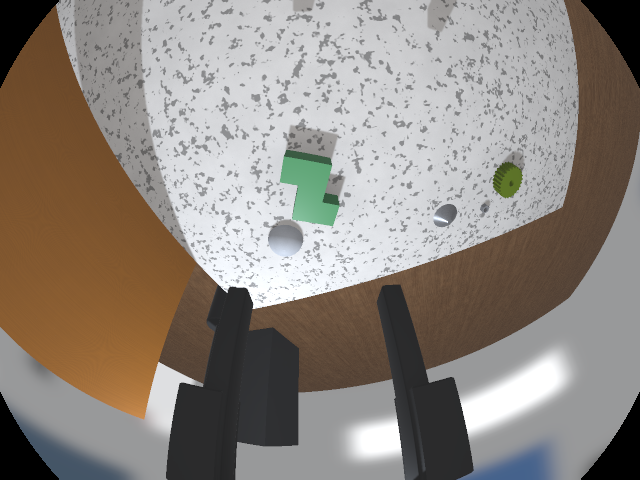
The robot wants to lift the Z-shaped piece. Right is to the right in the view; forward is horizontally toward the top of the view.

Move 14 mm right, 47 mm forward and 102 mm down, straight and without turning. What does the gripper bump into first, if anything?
Nothing

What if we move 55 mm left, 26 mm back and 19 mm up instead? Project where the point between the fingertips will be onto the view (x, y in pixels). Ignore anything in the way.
[235, 339]

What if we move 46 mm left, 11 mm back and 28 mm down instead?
[254, 275]

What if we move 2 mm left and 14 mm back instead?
[312, 309]

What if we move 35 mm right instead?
[370, 294]

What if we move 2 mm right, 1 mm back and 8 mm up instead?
[317, 308]

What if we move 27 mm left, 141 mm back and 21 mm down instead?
[293, 349]

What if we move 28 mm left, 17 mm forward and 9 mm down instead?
[266, 268]

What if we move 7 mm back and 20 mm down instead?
[314, 279]
